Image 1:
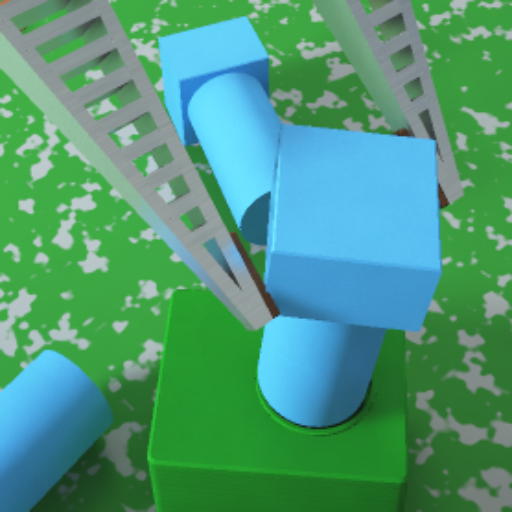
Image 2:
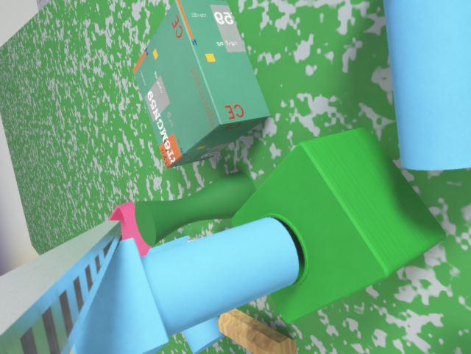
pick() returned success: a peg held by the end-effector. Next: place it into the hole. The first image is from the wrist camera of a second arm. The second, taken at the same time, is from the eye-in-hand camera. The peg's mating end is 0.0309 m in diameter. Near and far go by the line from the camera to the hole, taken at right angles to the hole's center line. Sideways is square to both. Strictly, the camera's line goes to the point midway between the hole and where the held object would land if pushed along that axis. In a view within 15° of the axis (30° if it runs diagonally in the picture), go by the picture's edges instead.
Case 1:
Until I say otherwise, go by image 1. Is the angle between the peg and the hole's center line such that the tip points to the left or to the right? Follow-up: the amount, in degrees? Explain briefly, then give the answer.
Tip at (312, 374)
50 mm back along its center line: (335, 280)
If it were straight, that would be at (315, 265)
The difference has a component of 20.8 px to the right
At about 4.03 px/mm, that's 20.8 / 4.03 = 5.2 mm
Its tail end leans asin(5.2 / 50) = 6° that way, so its tip points to the left
Answer: left, 6°
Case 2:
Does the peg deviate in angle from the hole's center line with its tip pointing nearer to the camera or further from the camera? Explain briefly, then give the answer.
If it were straight, the peg would be seen about 32° from end-on
It's seen about 28° from end-on
Its tail end leans 32 - 28 = 4° nearer to the camera, so its tip points further from the camera
Answer: further
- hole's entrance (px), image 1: (315, 379)
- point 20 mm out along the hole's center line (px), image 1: (317, 338)
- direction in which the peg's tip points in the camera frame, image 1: [-0.03, 0.66, 0.75]
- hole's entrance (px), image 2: (278, 250)
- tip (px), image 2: (276, 251)
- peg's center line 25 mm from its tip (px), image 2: (227, 269)
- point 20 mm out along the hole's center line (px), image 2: (244, 266)
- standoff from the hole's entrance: 2.2 mm
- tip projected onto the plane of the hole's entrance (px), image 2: (279, 249)
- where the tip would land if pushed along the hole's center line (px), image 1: (312, 379)
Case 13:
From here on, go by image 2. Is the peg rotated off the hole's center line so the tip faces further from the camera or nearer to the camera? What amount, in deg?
nearer, 7°
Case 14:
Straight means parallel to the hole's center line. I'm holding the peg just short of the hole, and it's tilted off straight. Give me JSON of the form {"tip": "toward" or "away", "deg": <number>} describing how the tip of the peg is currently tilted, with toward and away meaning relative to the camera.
{"tip": "toward", "deg": 7}
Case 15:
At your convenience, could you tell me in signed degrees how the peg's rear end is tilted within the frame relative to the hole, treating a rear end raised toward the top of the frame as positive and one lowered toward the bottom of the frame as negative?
+4°
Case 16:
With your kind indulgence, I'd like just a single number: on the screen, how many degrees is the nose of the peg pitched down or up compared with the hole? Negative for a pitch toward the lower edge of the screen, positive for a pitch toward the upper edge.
-4°
